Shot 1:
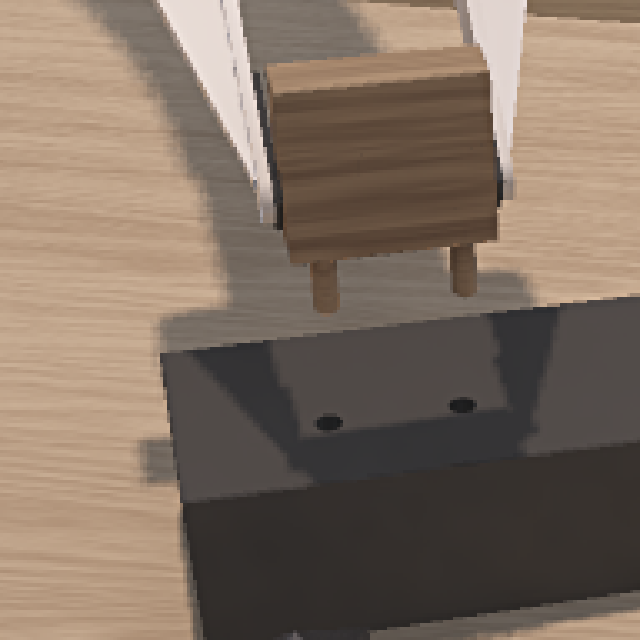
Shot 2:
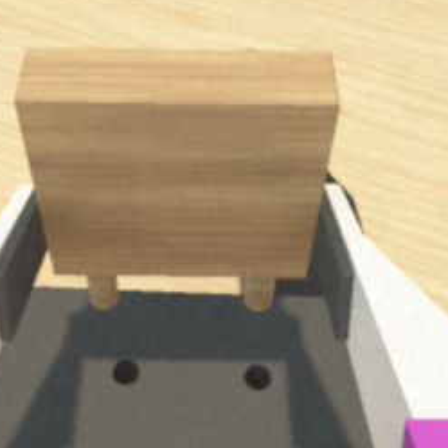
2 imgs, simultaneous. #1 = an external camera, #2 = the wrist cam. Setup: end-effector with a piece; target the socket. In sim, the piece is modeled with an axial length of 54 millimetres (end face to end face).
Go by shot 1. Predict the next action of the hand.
Tilt the piece's tail end 2° farther from the camera, pivoting on its leading end. Shift the piece 2.5 mm left and 1.0 mm farther from the camera. Then guide it straight in.

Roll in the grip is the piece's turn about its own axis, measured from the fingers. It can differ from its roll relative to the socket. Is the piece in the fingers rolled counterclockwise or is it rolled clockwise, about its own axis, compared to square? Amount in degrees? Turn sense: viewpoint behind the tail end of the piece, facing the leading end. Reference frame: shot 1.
0°
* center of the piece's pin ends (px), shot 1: (396, 300)
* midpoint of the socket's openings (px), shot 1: (396, 414)
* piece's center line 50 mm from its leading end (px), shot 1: (379, 86)
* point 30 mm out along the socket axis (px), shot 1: (383, 294)
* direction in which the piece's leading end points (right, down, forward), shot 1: [-0.08, 0.73, 0.68]
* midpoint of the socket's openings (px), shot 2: (191, 374)
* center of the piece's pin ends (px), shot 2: (181, 299)
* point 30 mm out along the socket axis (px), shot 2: (194, 303)
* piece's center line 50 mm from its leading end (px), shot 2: (178, 96)
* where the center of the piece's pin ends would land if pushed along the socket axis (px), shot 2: (180, 369)
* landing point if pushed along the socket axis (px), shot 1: (408, 415)

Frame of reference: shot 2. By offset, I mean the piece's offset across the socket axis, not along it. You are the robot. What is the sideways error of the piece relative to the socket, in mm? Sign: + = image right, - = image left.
-2.4 mm

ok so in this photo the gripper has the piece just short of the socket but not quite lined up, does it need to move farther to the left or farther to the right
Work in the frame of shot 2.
farther to the right
